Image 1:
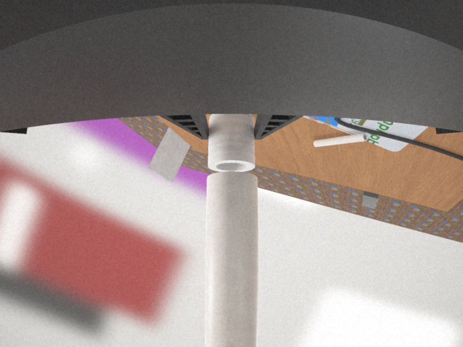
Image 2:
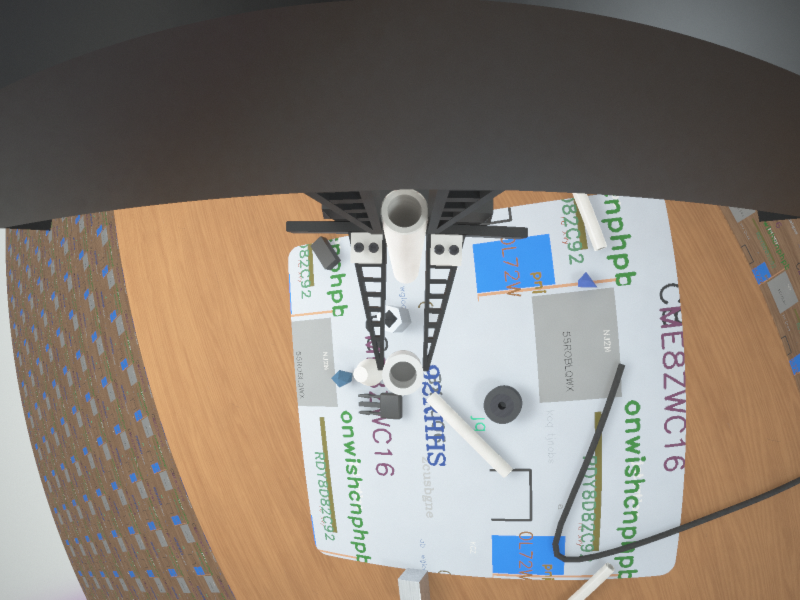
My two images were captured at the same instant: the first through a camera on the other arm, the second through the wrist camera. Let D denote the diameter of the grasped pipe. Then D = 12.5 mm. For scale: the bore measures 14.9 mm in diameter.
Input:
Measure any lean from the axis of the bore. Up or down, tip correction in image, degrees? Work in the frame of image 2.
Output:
Up 3°
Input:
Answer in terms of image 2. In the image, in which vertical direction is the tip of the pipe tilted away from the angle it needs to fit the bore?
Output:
Down
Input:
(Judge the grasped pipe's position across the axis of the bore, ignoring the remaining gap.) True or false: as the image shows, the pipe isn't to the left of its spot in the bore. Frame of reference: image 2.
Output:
True
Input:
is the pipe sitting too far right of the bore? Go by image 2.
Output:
yes
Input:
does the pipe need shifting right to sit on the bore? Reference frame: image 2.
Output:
no
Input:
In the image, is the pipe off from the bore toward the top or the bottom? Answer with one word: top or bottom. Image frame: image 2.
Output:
top
